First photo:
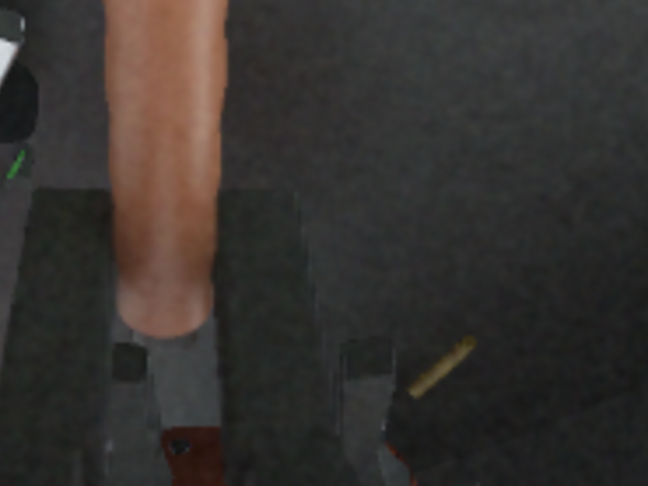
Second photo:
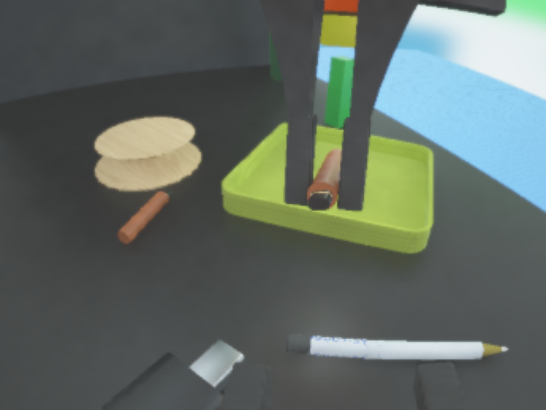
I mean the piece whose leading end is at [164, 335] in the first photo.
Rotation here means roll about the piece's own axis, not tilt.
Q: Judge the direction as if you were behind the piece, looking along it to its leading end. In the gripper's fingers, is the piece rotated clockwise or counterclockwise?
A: Clockwise

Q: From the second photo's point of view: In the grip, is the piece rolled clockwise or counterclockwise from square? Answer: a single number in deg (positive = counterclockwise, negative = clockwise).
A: +9
